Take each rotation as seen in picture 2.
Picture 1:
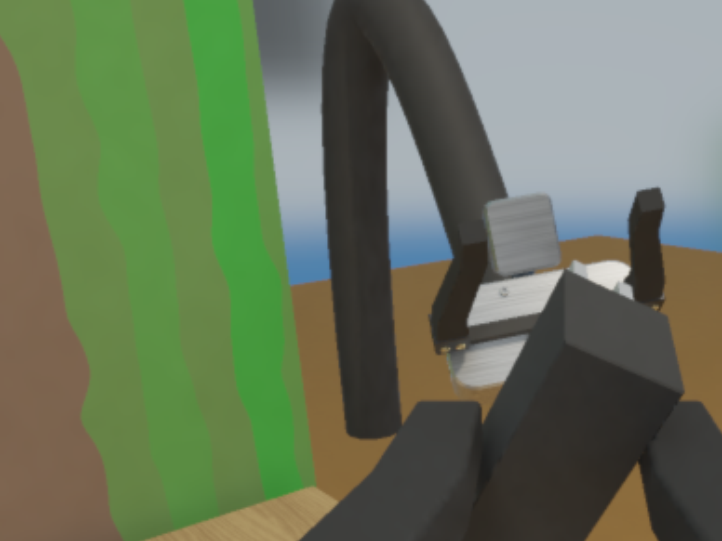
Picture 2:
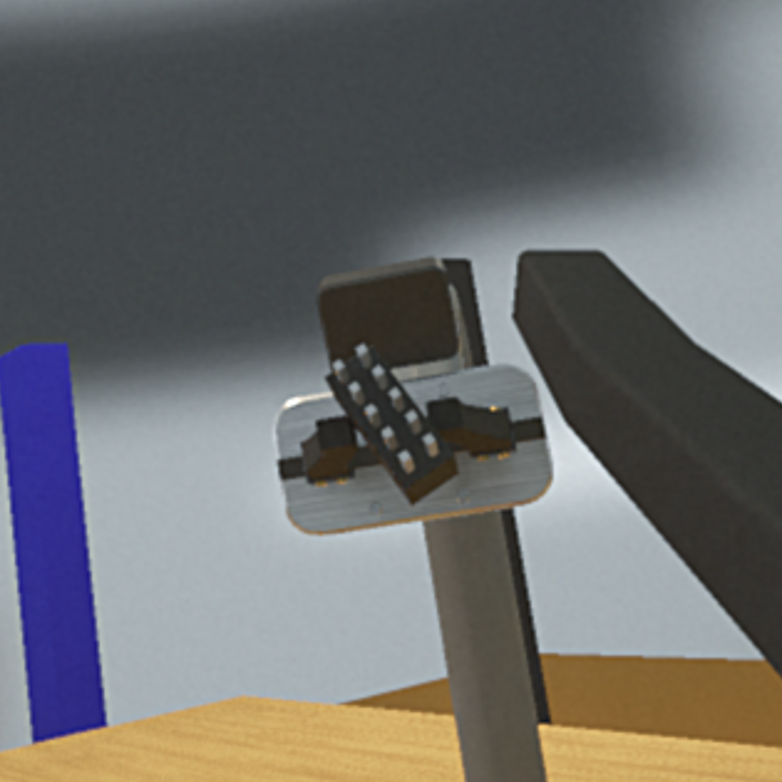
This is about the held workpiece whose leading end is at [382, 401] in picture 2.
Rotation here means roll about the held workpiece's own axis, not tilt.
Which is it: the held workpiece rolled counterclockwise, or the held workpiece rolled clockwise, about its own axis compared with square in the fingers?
Counterclockwise
